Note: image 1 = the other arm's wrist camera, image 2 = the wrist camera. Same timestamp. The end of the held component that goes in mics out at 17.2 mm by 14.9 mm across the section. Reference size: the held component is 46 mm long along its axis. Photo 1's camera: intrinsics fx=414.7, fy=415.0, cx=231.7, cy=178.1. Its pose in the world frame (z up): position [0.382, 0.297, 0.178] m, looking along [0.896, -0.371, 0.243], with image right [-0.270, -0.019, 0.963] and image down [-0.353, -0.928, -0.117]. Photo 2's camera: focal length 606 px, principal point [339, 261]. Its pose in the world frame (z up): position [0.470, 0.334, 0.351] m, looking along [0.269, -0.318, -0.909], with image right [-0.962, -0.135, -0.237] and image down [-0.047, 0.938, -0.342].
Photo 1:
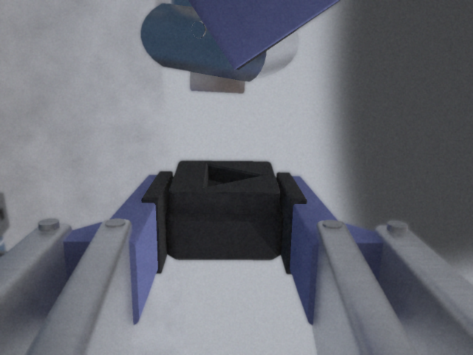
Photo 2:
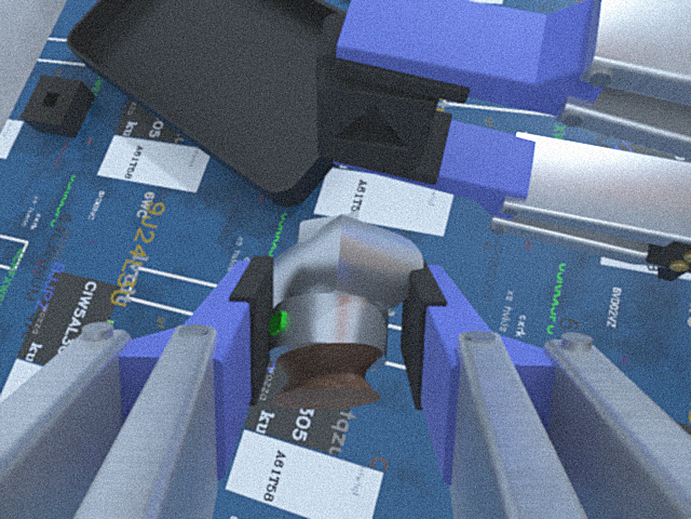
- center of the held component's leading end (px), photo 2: [338, 224]
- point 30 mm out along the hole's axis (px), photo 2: [357, 231]
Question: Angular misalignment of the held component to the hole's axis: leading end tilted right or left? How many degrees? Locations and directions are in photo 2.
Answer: 3.7° left
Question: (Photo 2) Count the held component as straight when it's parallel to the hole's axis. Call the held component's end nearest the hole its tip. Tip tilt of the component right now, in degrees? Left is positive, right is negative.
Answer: +3.7°
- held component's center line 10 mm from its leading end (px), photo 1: [218, 57]
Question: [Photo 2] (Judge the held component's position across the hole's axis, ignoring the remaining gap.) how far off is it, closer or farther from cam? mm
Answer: farther, 2.7 mm
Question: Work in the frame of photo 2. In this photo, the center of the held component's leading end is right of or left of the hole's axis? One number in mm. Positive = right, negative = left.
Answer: -5.3
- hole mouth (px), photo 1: [224, 174]
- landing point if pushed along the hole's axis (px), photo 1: [217, 169]
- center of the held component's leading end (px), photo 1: [217, 89]
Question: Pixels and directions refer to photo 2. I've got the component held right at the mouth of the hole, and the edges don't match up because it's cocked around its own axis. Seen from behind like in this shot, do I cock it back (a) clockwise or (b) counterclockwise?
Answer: b
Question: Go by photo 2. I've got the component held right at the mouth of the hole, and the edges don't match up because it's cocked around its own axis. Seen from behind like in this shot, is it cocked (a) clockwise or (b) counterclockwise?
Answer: a
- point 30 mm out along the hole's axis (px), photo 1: [225, 83]
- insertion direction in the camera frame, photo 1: [-0.01, 0.93, 0.36]
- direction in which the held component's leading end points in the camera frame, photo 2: [0.08, -0.92, 0.39]
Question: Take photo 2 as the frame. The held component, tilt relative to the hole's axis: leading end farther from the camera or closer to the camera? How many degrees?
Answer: 2.4° farther
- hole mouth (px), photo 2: [371, 132]
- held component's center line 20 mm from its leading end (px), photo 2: [331, 295]
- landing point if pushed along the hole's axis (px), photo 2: [352, 135]
